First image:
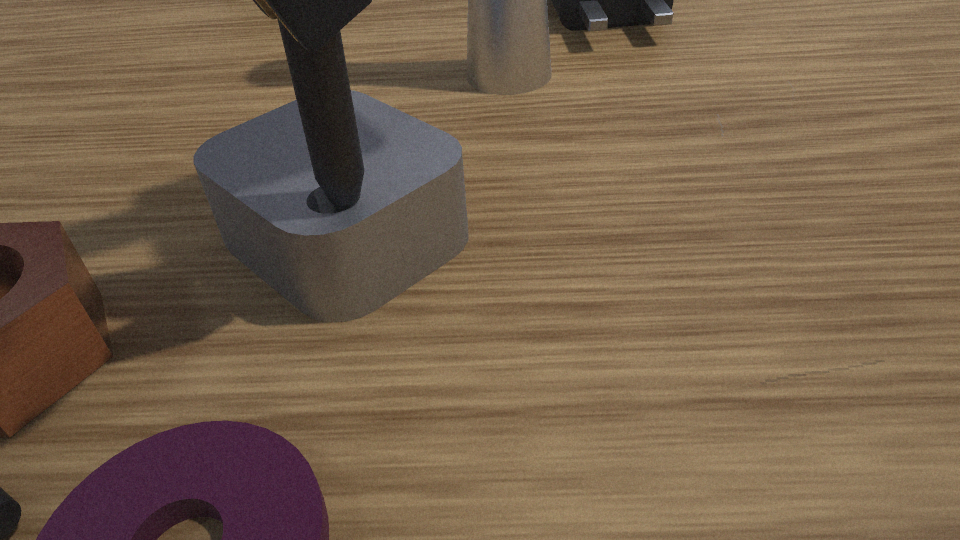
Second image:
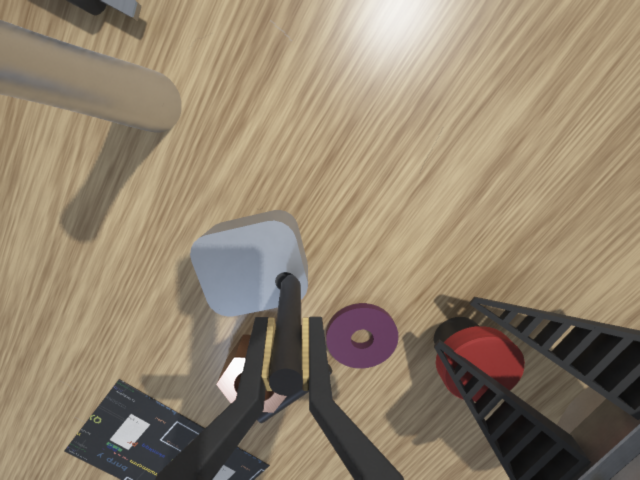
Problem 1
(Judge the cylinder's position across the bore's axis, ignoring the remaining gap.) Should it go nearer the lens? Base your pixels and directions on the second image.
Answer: No
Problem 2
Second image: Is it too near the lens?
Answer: Yes
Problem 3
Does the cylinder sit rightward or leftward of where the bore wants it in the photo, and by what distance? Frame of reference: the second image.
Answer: Rightward, 2.4 mm
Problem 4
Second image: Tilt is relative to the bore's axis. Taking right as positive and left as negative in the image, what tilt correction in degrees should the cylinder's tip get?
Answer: 2°
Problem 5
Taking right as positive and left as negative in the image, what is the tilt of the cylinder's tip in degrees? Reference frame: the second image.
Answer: -2°
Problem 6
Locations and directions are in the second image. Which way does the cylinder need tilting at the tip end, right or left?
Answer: Right
